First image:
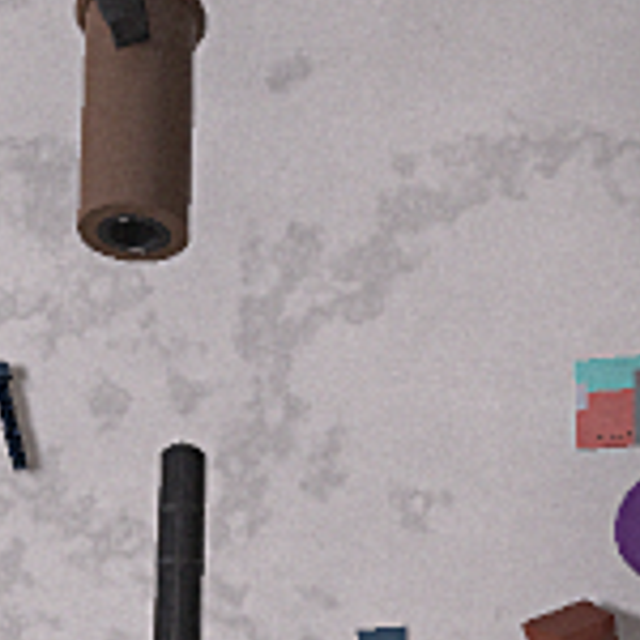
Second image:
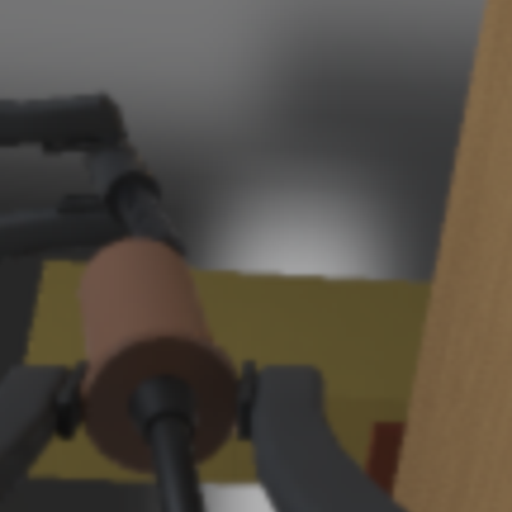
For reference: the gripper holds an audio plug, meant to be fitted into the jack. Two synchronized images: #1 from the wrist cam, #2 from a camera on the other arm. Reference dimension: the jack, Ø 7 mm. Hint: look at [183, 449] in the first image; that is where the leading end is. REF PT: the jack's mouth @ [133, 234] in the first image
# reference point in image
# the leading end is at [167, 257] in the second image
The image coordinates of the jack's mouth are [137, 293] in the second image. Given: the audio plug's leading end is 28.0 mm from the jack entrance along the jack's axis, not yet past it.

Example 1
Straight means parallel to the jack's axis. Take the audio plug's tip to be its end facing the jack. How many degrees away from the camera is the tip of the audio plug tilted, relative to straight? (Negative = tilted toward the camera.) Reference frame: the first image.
5°
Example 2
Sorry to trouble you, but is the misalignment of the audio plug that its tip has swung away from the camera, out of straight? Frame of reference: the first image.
Yes
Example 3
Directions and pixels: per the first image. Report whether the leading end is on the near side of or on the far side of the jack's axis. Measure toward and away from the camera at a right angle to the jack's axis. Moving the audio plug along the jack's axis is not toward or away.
Far side
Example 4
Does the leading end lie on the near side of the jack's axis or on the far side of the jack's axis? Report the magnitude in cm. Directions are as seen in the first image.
Far side, 0.48 cm
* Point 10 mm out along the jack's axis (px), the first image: [131, 304]
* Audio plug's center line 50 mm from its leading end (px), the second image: [114, 167]
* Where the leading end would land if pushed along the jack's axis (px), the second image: [189, 331]
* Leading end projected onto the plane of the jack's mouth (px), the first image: [189, 256]
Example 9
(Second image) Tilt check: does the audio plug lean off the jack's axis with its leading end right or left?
Right
